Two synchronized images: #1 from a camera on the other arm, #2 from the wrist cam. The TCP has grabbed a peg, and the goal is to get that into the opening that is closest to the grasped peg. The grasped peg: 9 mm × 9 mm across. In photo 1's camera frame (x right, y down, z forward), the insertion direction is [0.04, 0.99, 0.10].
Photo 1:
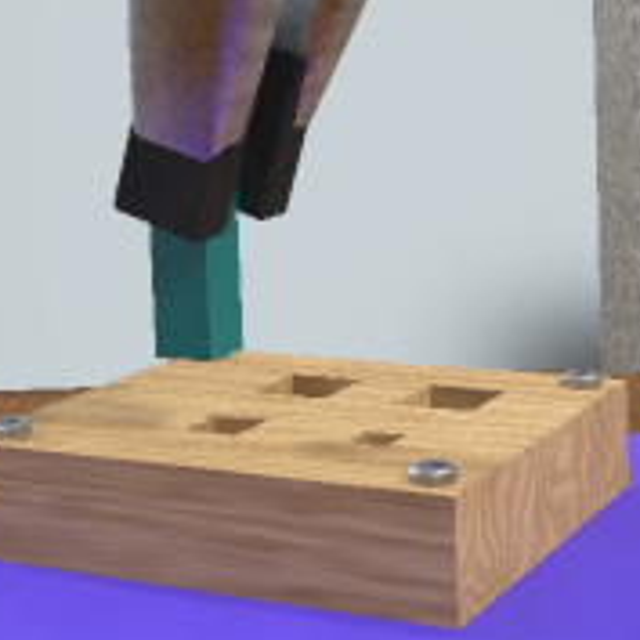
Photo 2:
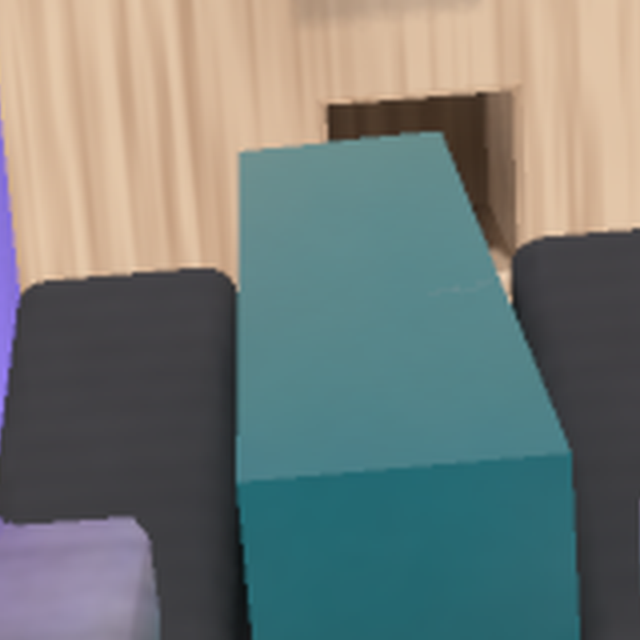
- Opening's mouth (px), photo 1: (224, 423)
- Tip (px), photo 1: (200, 353)
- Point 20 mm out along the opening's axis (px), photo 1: (217, 288)
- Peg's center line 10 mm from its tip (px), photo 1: (196, 284)
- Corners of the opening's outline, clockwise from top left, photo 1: (179, 429), (214, 413), (267, 418), (234, 434)
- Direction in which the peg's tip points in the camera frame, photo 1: [0.04, 0.99, 0.10]
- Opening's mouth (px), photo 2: (423, 190)
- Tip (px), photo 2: (347, 238)
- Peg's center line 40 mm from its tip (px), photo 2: (407, 581)
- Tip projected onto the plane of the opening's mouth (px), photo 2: (337, 182)
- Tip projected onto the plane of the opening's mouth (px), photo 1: (203, 430)

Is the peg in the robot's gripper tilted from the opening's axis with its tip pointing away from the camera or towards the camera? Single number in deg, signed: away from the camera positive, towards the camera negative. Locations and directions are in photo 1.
0

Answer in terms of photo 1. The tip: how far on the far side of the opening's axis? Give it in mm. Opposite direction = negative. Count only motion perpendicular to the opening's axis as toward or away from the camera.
-3.2

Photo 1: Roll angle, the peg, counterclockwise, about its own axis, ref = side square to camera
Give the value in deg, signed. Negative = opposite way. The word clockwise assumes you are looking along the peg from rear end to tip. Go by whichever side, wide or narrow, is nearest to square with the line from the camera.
-32

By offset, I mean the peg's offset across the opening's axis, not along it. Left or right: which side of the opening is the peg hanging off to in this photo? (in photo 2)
left

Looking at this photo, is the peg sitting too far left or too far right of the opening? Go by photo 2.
It's sitting too far left.
